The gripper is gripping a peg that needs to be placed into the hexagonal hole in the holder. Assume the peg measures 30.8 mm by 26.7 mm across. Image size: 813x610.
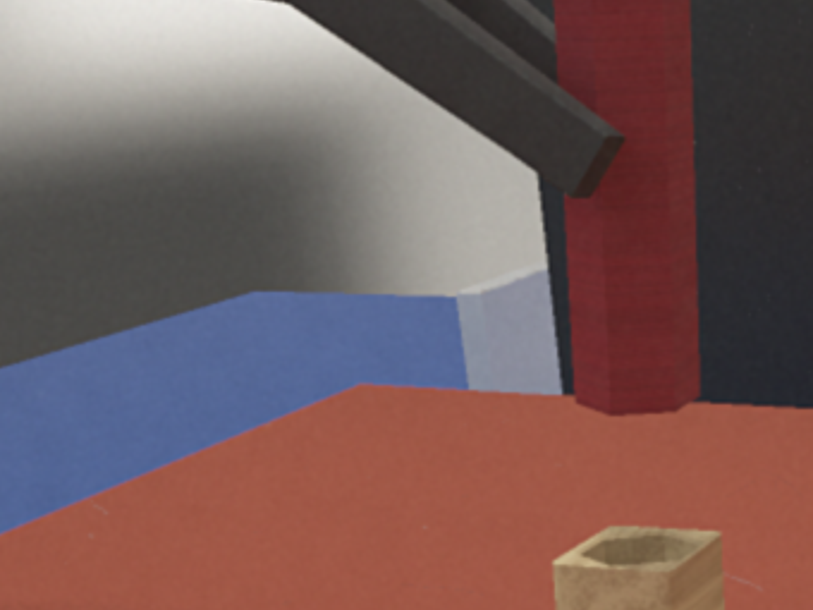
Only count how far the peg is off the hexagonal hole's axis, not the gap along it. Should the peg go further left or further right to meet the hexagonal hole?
left
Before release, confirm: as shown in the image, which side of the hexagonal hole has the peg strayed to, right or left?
Right
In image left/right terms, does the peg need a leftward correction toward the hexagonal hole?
Yes
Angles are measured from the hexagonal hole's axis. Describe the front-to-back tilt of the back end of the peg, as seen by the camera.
Leaning toward the camera
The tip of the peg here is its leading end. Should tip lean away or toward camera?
toward
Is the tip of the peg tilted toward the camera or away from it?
away
